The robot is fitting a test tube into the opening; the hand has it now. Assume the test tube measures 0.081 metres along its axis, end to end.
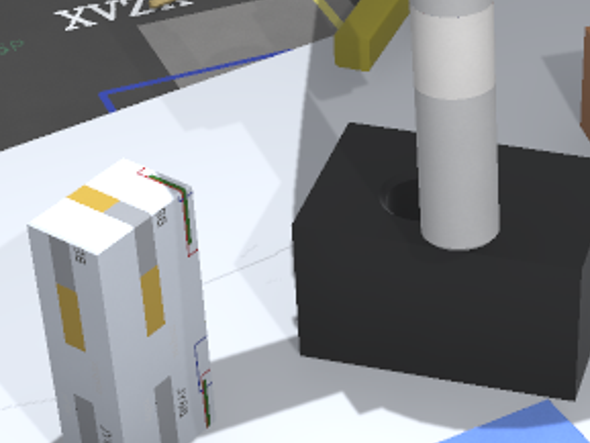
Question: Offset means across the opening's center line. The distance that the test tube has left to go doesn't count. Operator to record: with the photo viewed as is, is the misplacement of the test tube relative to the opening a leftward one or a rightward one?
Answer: Rightward
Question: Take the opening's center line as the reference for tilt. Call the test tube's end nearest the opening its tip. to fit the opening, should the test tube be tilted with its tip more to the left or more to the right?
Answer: left
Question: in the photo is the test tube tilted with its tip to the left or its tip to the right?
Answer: right
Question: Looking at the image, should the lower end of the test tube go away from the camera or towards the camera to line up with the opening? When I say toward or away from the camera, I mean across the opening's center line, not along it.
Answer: away
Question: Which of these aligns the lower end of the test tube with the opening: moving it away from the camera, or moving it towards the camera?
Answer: away
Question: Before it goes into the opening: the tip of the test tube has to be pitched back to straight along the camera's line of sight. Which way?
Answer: Away from the lens
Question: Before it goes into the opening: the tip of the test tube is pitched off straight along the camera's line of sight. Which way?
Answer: Toward the lens
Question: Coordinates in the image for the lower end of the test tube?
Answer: (460, 232)
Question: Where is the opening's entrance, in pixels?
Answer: (423, 194)
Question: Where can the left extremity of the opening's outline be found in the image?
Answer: (385, 194)
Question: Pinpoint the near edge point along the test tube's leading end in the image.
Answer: (460, 250)
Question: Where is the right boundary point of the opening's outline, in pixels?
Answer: (462, 194)
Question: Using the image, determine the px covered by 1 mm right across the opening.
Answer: 3.9
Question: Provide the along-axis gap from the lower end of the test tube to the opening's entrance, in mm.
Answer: 7.0 mm
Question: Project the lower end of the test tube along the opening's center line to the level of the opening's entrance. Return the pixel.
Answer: (460, 255)
